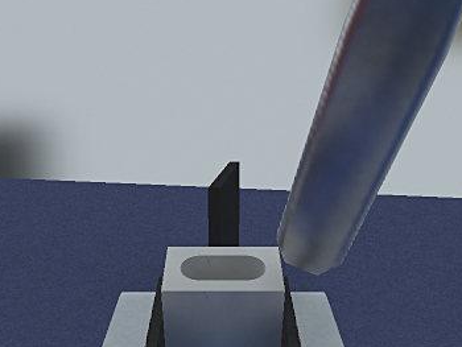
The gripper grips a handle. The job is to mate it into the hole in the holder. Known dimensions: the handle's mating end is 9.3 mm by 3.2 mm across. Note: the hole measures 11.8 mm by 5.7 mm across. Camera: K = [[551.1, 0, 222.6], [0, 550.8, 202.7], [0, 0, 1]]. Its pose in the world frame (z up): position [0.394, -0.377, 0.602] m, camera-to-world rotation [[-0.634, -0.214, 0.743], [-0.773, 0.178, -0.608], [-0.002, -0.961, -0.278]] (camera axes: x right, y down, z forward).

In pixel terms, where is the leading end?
[302, 263]
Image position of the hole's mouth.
[223, 267]
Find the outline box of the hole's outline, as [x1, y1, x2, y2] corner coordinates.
[180, 255, 265, 280]
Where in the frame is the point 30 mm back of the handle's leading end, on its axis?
[373, 89]
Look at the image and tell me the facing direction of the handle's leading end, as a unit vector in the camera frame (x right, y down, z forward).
[-0.11, 0.64, 0.76]
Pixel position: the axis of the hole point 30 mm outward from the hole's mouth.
[223, 49]
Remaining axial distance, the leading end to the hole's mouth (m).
0.001 m
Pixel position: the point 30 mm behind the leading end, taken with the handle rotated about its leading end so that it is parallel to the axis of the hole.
[323, 41]
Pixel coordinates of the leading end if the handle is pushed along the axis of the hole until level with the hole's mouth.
[302, 269]
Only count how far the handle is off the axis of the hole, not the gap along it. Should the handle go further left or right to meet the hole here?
left
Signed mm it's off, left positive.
-11 mm
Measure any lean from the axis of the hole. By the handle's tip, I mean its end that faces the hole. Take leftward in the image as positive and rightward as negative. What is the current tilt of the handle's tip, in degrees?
8°
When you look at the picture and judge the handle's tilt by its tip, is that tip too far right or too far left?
The tip is too far left.
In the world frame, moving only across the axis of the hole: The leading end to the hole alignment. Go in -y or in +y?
+y
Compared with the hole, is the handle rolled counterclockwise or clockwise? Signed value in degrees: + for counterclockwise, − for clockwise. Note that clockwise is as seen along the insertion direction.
-22
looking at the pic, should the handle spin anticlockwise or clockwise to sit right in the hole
anticlockwise
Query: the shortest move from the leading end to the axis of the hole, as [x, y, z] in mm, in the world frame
[7.2, 8.2, 0.1]
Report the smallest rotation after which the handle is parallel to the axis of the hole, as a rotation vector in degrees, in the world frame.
[8, 19, -2]
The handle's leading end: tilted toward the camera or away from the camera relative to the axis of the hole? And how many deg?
Away, 19°
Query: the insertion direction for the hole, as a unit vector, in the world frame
[0.19, -0.15, -0.97]
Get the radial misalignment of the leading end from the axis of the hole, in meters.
0.011 m
